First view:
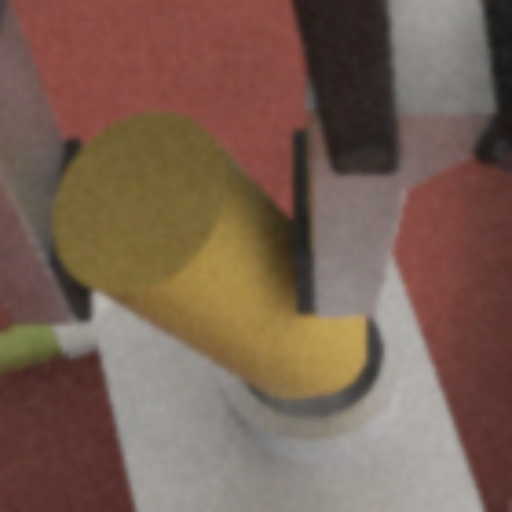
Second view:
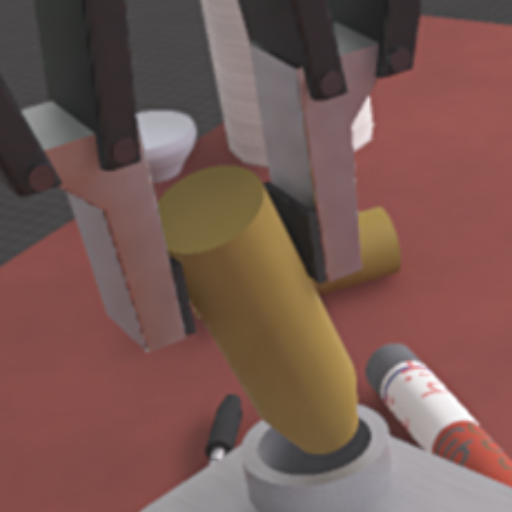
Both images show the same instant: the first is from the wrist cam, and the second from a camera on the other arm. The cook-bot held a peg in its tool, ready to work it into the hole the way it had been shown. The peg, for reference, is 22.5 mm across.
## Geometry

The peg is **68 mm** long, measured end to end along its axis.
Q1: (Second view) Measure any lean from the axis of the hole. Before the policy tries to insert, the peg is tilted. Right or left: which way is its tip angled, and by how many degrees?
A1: Right, 13 degrees

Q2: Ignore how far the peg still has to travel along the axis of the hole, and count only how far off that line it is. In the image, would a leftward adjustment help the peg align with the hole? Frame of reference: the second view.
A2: Yes

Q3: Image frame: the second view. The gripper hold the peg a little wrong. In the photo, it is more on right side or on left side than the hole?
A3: Right side

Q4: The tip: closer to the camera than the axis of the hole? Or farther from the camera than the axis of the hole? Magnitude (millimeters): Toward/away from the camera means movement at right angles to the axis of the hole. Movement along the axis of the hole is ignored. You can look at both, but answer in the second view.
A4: 0.8 mm closer

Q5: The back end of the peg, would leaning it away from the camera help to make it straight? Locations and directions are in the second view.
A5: Yes

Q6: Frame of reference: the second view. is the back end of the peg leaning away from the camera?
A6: no
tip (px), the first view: (324, 351)
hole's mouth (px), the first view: (310, 350)
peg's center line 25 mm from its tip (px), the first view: (271, 308)
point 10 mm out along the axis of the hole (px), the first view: (309, 325)
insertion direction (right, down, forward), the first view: [0.00, 0.38, 0.93]
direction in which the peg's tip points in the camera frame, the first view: [0.31, 0.21, 0.93]
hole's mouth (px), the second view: (314, 441)
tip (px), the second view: (326, 427)
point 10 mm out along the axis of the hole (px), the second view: (307, 404)
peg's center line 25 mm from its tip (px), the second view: (286, 354)
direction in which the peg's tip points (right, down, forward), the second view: [0.24, 0.58, 0.78]
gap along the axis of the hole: 3.9 mm
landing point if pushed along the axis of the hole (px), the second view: (328, 441)
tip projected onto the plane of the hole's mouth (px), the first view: (324, 361)
